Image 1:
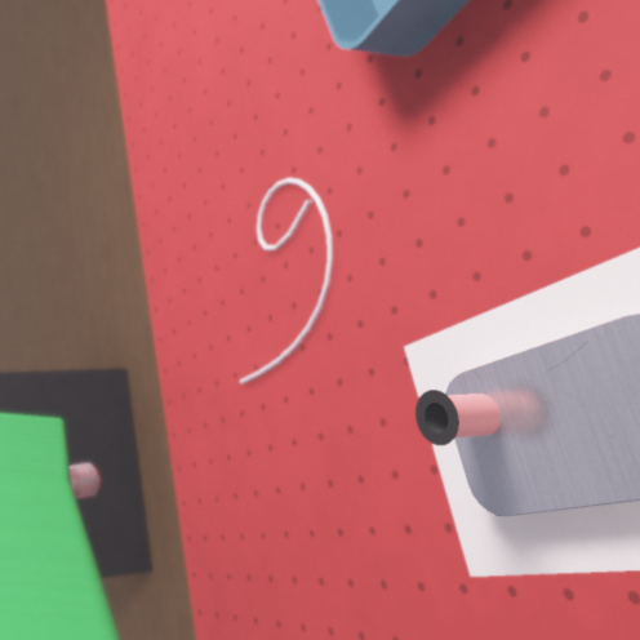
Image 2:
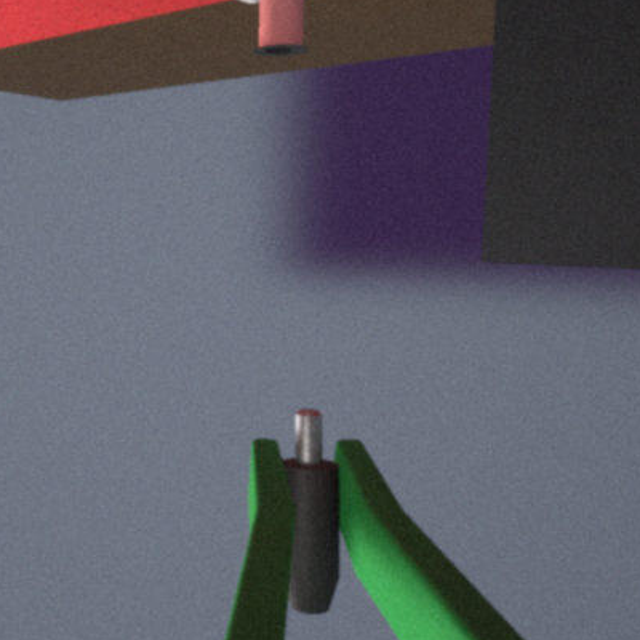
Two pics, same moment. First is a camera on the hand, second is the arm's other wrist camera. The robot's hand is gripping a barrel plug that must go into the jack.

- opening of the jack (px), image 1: (436, 417)
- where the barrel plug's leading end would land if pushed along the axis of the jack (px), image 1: (429, 451)
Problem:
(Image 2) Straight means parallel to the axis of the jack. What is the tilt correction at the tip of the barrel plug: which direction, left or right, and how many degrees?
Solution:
Right, 1.6°
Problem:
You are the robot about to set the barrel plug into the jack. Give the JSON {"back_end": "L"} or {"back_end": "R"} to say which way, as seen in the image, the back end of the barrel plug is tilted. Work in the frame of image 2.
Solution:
{"back_end": "R"}
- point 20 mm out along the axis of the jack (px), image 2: (278, 152)
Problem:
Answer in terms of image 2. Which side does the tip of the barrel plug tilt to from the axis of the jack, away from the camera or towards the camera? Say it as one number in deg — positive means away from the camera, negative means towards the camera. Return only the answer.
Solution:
8.1
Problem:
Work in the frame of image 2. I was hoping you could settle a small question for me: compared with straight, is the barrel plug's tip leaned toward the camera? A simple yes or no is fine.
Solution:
No
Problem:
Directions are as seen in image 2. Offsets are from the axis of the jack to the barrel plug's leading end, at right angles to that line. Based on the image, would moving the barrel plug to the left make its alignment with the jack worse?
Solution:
No
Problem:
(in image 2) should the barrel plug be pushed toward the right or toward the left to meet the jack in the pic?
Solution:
toward the left
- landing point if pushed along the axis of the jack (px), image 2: (318, 49)
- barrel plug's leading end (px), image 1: (94, 478)
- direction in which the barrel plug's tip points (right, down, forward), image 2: [0.00, -1.00, 0.03]
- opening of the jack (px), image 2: (280, 50)
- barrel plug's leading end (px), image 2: (308, 410)
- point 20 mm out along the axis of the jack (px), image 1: (354, 422)
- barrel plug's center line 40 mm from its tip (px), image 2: (309, 605)
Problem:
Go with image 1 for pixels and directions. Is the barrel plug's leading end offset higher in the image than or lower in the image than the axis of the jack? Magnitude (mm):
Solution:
lower, 6.5 mm
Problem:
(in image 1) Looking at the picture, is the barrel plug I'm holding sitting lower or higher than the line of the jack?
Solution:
lower
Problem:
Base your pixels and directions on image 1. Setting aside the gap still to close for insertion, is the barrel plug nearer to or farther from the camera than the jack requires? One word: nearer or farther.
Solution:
farther
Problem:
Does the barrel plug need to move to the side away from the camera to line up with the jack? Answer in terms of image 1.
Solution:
No
